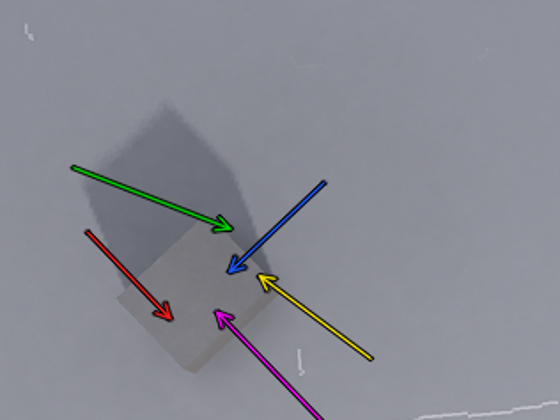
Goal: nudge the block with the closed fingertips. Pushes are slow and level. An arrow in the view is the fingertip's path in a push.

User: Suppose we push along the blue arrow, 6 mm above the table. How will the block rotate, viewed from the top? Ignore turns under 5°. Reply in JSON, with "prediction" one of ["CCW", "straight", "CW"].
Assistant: {"prediction": "straight"}
